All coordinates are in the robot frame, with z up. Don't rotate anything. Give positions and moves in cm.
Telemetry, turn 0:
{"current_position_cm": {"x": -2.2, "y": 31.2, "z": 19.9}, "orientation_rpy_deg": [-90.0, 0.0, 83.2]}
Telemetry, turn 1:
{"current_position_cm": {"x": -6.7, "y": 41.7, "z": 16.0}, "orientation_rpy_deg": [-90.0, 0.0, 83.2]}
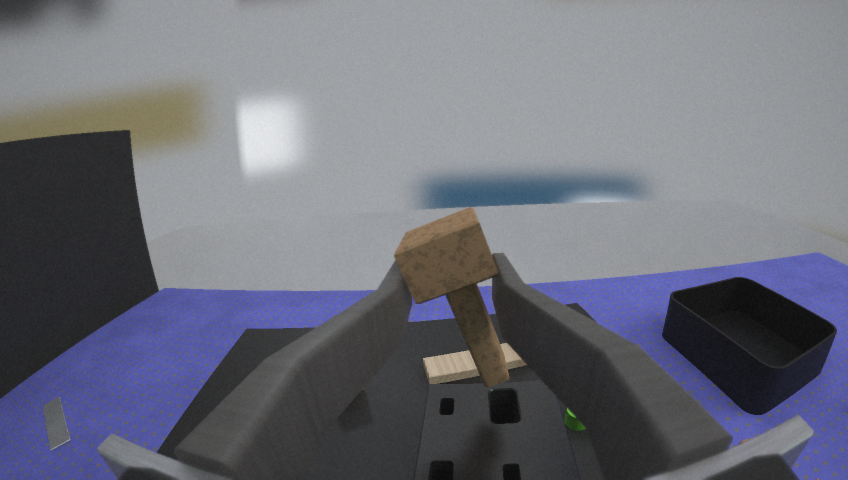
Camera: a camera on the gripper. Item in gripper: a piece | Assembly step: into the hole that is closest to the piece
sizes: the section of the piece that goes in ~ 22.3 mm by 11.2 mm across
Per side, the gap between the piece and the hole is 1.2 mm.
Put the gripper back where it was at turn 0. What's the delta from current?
{"x": 4.5, "y": -10.5, "z": 3.9}
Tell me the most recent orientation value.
[-90.0, 0.0, 83.2]
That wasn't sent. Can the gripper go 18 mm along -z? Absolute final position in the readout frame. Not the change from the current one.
{"x": -6.7, "y": 41.7, "z": 14.2}
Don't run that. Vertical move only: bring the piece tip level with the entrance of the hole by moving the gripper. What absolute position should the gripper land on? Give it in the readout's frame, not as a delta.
{"x": -6.7, "y": 41.7, "z": 13.7}
